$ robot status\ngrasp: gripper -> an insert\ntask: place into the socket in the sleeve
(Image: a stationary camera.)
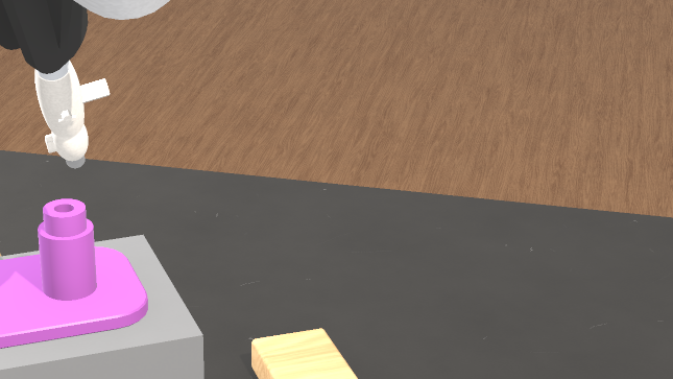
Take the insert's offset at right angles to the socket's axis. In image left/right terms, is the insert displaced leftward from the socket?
No
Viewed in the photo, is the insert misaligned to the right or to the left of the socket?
Right
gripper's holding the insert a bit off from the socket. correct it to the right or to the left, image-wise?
to the left
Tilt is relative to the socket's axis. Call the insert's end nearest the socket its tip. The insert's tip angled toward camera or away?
away
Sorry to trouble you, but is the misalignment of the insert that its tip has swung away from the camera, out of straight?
Yes
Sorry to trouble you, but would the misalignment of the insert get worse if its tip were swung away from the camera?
Yes
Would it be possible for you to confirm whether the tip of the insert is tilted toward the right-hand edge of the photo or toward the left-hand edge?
It is tilted toward the right-hand edge.
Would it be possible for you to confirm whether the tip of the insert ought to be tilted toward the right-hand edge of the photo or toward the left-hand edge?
It ought to be tilted toward the left-hand edge.
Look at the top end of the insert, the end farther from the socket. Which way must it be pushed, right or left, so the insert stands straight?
Right
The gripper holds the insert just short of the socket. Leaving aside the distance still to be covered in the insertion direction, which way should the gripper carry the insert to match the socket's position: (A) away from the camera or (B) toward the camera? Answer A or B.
B
